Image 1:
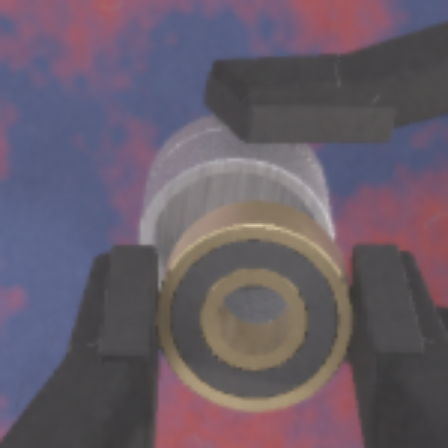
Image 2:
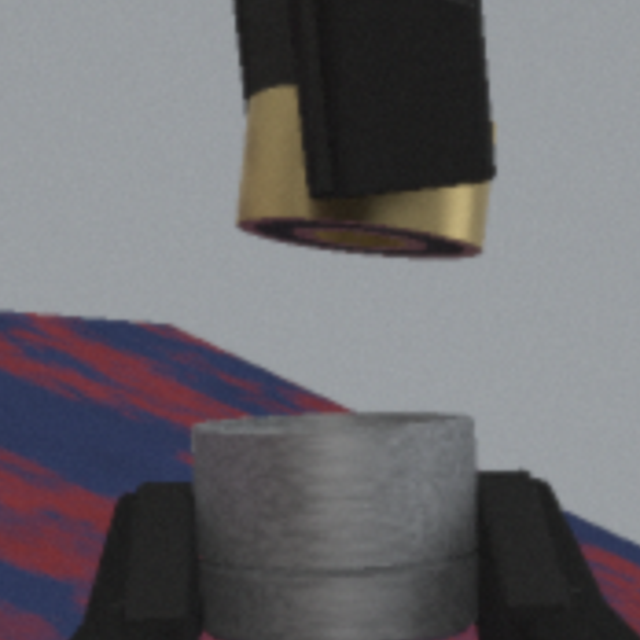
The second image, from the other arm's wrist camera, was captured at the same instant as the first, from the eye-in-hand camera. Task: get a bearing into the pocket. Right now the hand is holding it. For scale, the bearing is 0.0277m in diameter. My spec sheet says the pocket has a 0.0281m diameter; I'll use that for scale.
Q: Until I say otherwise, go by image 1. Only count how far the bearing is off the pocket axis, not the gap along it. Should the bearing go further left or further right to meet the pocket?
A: left
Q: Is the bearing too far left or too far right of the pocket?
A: right
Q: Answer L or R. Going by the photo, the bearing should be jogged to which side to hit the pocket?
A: L
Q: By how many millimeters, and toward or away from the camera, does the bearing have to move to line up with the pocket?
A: 3.0 mm away from the camera.
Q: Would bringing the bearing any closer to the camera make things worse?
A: Yes
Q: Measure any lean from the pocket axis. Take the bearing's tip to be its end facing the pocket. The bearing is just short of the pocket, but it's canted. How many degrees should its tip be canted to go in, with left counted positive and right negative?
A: +2°
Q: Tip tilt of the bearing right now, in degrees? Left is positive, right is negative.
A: -2°
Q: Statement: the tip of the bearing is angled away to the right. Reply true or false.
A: true
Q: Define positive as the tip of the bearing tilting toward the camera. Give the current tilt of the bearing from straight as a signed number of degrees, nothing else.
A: -9
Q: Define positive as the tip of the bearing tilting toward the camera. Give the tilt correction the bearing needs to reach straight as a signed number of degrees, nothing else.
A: 9
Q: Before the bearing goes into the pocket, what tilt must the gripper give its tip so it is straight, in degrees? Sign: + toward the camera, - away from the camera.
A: +9°
